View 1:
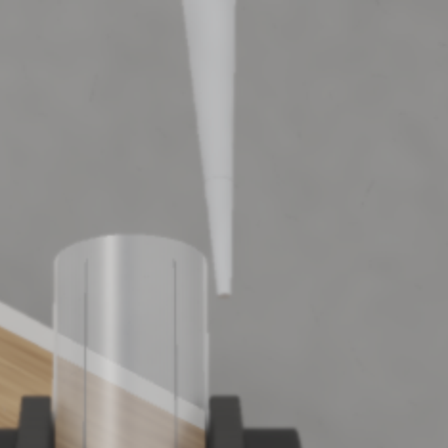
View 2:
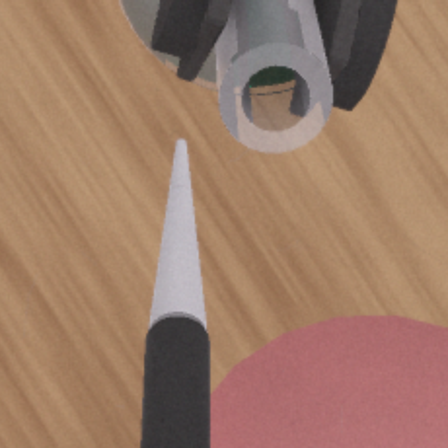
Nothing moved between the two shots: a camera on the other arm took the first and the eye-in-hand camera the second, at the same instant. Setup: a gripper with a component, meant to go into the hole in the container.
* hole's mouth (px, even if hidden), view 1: [130, 264]
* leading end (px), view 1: [224, 296]
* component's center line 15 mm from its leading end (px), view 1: [216, 145]
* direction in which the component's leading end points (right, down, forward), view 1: [0.03, 0.94, -0.35]
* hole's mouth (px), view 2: [275, 99]
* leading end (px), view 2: [181, 143]
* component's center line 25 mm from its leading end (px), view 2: [178, 269]
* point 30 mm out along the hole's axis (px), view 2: [292, 217]
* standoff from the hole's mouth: 0.2 mm
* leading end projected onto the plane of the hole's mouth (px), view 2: [181, 142]
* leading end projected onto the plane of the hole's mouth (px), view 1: [224, 298]

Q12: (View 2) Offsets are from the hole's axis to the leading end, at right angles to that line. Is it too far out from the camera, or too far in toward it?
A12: Too far out from the camera, 4.0 mm.

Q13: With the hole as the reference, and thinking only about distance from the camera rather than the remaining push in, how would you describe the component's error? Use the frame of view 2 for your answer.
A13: Further from the camera than the target

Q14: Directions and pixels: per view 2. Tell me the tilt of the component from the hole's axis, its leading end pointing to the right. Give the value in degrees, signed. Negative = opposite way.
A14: +1

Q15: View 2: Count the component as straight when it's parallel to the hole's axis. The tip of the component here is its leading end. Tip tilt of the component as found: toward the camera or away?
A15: As found, the tip is tilted 6° toward the camera.

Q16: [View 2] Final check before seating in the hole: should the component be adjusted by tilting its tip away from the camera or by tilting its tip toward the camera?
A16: It should be adjusted by tilting its tip 6° away from the camera.

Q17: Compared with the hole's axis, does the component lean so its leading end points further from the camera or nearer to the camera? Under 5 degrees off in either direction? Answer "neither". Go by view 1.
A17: nearer

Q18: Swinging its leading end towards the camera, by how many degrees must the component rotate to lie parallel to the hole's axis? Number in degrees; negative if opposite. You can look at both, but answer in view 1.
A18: -6
